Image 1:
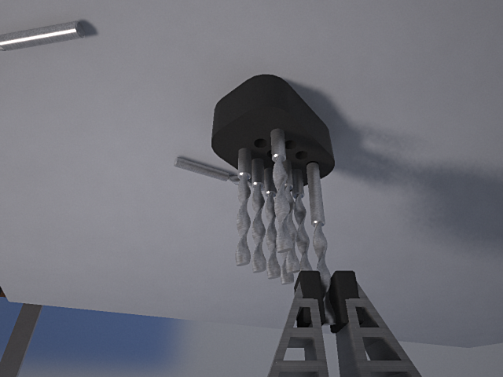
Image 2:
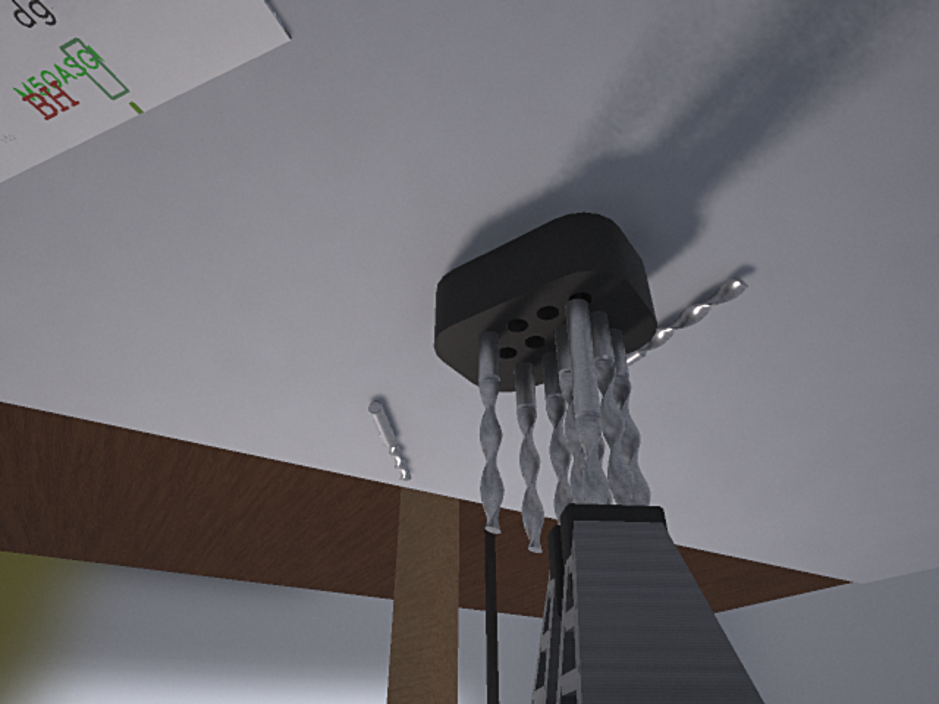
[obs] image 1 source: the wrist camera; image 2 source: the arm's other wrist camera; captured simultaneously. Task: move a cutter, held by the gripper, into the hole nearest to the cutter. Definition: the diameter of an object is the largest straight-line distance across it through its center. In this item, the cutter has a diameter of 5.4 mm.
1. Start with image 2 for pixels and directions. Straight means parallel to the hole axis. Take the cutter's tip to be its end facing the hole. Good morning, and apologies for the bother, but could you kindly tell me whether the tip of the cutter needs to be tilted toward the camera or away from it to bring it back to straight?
Away
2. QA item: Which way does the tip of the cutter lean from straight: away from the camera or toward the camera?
The tip leans 2° toward the camera.
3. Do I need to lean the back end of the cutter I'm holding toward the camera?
Yes.
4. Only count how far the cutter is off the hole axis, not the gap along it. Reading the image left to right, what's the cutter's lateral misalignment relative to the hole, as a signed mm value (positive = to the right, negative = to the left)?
-1.0 mm
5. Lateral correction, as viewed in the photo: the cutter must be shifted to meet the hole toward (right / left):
Right
